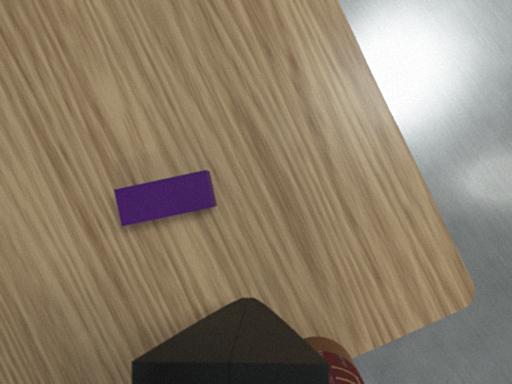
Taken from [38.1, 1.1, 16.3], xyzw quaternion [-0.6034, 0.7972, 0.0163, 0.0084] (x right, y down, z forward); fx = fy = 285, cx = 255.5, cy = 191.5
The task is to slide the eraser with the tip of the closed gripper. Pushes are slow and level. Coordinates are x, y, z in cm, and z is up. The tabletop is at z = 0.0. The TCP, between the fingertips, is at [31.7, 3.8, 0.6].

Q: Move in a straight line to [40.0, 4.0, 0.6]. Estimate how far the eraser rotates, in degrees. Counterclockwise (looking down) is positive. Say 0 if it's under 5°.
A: 45

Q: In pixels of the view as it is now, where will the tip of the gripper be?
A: [204, 169]

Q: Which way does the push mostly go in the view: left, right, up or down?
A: up

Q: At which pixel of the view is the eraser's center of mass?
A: [166, 197]

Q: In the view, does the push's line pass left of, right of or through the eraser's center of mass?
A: Right of it
